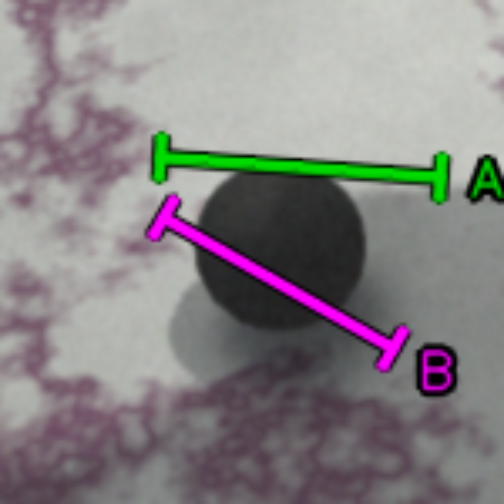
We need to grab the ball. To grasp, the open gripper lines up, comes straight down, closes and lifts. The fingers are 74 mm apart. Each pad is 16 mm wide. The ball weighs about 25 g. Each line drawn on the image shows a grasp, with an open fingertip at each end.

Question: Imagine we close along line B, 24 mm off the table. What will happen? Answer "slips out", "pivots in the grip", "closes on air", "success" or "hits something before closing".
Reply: success
